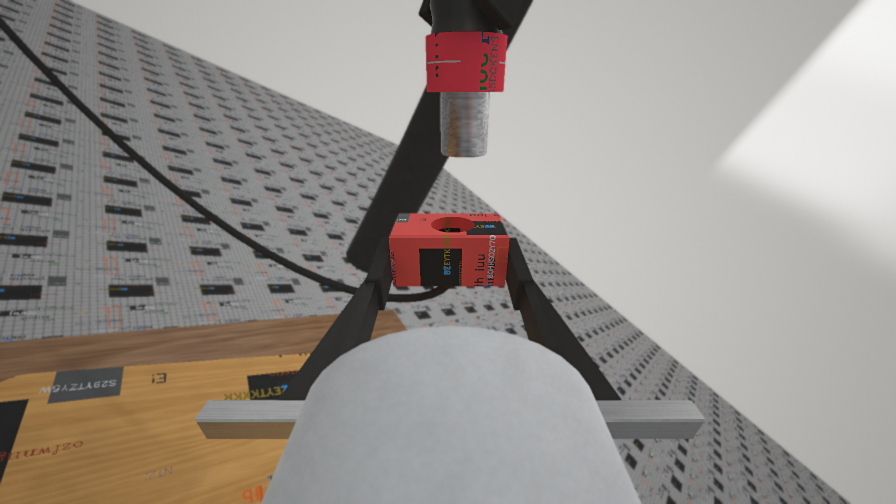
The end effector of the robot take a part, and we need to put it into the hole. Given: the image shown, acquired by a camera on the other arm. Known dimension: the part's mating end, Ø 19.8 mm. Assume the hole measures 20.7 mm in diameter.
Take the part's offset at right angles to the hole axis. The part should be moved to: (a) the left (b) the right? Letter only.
a
